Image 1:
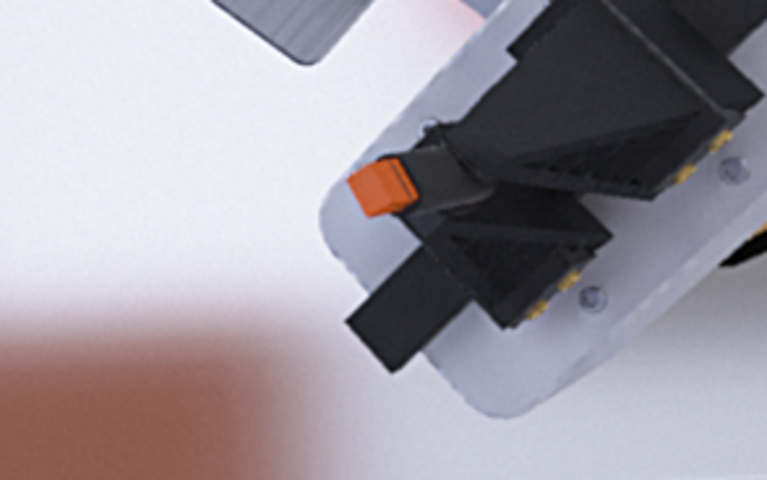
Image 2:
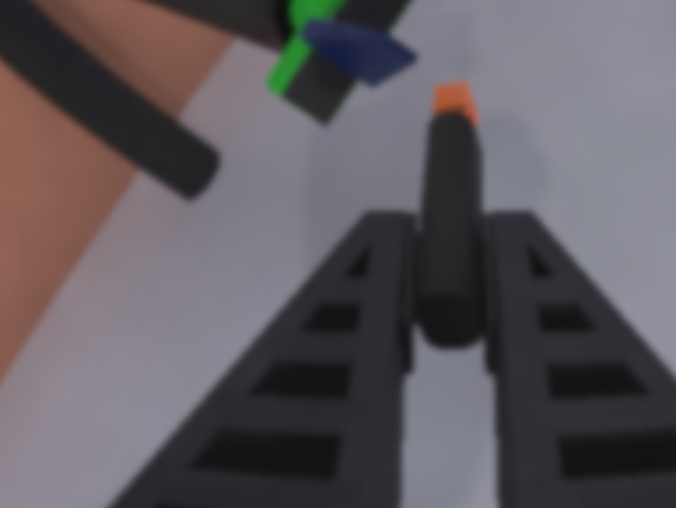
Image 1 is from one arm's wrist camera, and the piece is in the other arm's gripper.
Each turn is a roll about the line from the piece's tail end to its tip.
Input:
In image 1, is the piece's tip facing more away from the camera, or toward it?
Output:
Toward
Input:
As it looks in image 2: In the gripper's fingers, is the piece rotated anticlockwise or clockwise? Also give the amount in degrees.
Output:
Anticlockwise, 14 degrees
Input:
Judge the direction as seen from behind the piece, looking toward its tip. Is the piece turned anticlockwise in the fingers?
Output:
Yes
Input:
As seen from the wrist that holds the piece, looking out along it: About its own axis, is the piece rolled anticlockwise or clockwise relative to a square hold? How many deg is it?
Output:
Anticlockwise, 14 degrees
